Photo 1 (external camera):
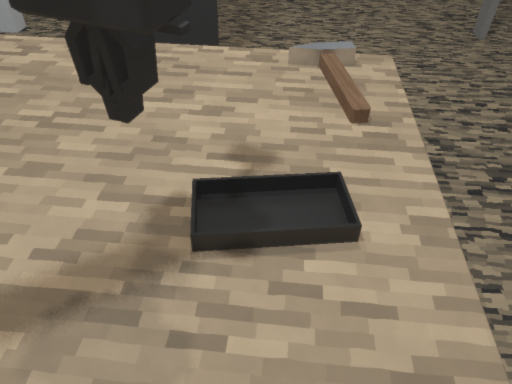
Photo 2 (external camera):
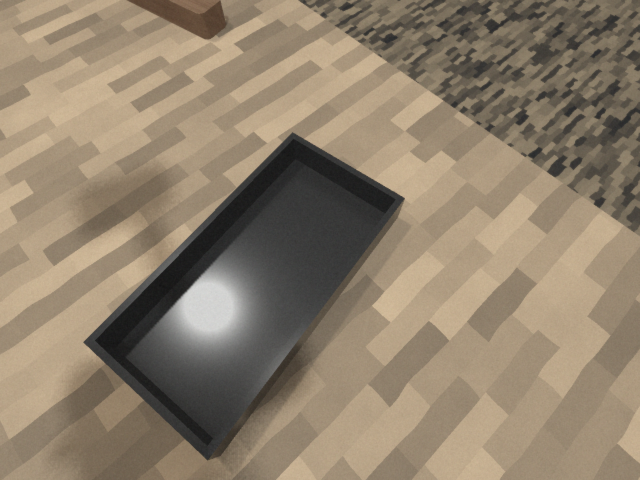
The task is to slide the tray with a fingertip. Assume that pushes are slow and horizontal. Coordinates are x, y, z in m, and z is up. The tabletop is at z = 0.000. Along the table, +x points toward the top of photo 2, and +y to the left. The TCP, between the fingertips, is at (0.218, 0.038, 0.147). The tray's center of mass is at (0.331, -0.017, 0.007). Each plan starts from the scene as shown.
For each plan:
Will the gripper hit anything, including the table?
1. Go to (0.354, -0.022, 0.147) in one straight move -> No.
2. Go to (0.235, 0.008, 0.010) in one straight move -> Yes.
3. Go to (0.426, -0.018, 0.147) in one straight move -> No.
